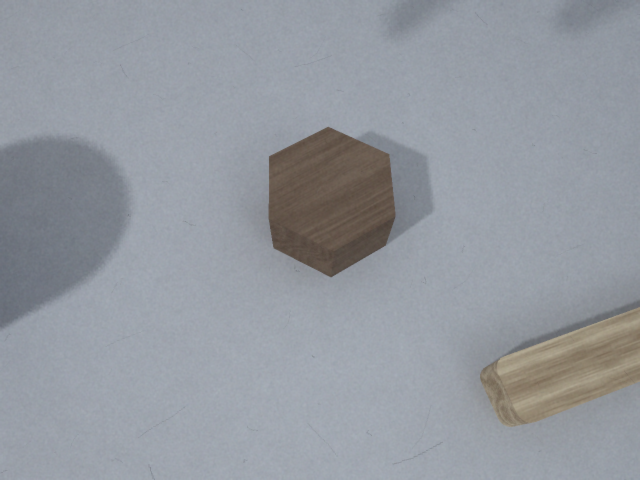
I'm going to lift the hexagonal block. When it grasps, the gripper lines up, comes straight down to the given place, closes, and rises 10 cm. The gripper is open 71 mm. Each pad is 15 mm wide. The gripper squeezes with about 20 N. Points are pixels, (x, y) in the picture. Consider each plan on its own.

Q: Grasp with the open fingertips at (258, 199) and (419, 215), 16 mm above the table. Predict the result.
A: It's held firmly, and lifts cleanly.

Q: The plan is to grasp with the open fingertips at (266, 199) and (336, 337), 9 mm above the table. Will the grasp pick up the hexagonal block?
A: No.

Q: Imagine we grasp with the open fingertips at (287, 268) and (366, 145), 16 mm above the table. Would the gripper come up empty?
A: No

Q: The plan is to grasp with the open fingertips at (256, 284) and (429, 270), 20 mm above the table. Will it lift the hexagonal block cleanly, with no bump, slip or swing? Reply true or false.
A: false

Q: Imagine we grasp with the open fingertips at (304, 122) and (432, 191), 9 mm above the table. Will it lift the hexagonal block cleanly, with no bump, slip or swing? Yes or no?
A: No

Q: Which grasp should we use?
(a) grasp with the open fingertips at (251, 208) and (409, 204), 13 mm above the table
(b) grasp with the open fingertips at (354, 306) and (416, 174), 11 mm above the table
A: (a)

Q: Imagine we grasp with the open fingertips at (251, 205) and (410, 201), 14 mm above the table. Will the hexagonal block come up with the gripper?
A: Yes

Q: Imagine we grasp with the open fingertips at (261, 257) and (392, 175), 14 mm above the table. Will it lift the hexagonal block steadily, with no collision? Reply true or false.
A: true

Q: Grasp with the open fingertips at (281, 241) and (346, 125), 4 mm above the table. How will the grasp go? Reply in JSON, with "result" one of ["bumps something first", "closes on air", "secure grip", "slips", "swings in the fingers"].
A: {"result": "bumps something first"}

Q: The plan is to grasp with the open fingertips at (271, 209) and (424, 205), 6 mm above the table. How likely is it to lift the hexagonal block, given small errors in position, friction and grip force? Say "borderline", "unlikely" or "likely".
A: borderline
